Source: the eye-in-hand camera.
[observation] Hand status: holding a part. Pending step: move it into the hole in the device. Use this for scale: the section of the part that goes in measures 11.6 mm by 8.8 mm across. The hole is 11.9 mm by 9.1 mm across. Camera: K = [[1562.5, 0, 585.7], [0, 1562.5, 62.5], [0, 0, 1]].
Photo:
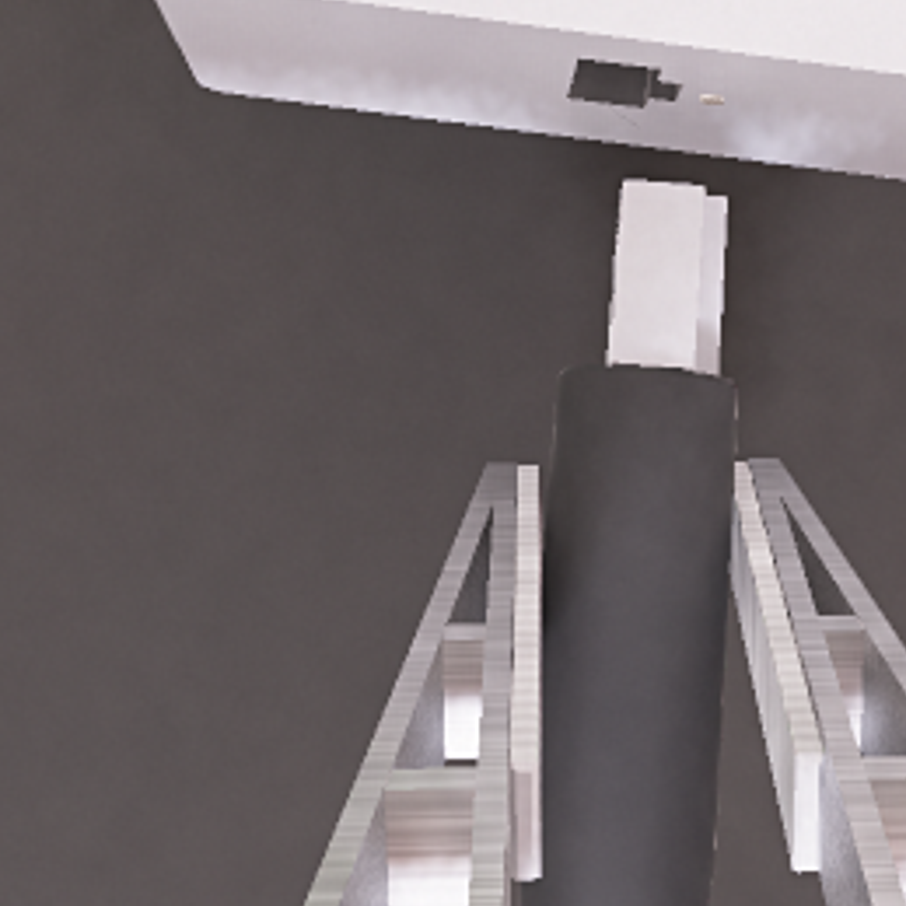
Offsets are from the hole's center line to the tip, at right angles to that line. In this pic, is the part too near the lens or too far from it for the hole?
Too far
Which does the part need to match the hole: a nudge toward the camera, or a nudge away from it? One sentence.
It needs a nudge toward the camera.
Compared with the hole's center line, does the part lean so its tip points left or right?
Left
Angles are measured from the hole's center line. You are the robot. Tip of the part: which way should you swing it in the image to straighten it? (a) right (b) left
a
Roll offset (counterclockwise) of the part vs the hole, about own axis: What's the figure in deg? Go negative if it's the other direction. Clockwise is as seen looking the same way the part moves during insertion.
4
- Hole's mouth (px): [612, 84]
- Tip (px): [659, 197]
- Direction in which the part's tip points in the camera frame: [0.08, -0.95, 0.30]
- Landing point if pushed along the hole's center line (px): [668, 102]
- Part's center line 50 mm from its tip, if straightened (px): [597, 847]
